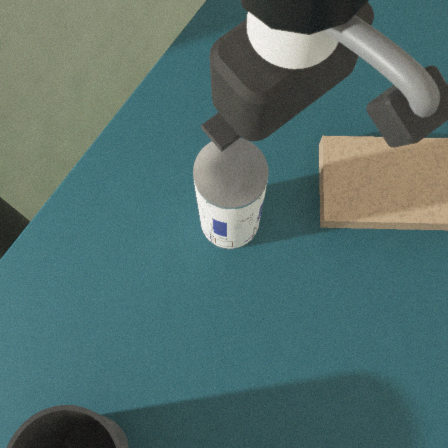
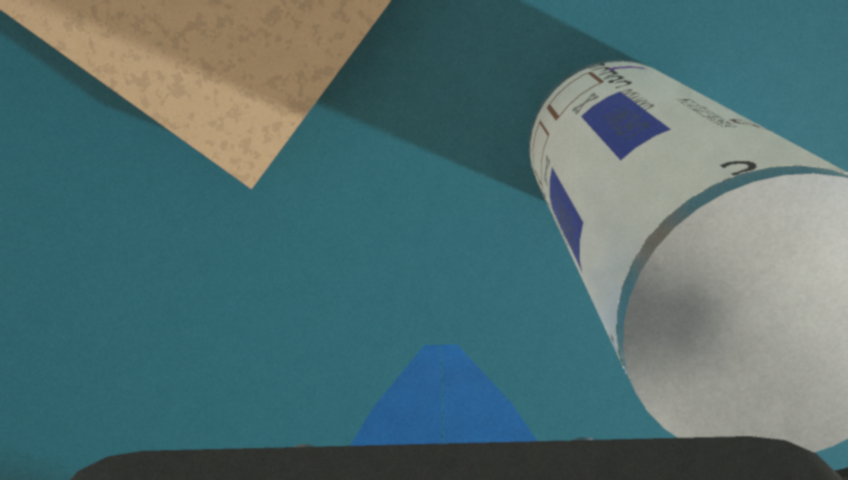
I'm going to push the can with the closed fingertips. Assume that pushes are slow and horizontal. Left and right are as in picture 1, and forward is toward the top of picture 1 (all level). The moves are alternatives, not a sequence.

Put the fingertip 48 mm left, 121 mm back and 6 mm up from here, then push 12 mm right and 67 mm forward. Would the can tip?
Yes

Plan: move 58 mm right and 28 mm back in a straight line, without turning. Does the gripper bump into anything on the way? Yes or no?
No
